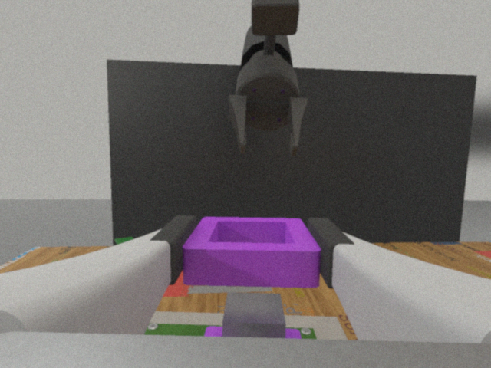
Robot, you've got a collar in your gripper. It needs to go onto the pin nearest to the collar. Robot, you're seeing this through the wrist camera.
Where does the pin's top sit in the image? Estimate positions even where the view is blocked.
[253, 306]
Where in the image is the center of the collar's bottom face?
[251, 261]
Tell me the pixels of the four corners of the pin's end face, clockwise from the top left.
[227, 292], [280, 293], [286, 324], [222, 322]
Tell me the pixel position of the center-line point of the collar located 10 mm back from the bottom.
[251, 238]
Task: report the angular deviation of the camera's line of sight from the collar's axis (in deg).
69
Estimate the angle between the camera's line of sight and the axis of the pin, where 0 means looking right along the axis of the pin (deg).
61
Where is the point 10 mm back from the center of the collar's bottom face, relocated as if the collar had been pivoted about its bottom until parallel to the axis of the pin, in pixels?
[251, 238]
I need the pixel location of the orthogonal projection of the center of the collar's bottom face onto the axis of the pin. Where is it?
[255, 260]
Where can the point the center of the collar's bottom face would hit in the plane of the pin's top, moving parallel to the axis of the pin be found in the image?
[250, 306]
